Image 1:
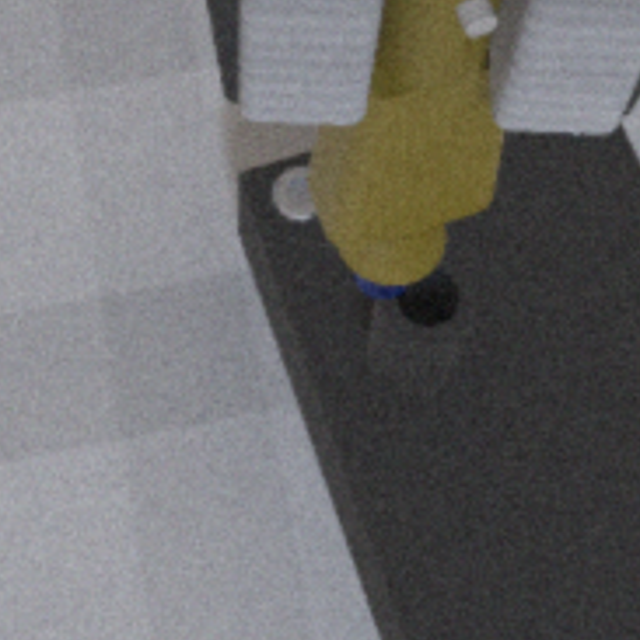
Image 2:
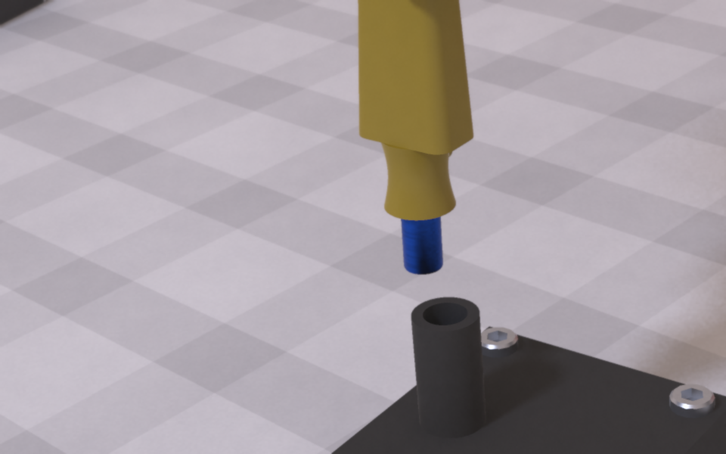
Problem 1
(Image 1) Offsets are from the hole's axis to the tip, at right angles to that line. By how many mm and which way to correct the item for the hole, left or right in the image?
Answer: 5 mm right
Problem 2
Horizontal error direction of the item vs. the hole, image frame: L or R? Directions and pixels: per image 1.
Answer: L
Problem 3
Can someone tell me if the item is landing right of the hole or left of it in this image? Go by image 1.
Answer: It's landing left of it.
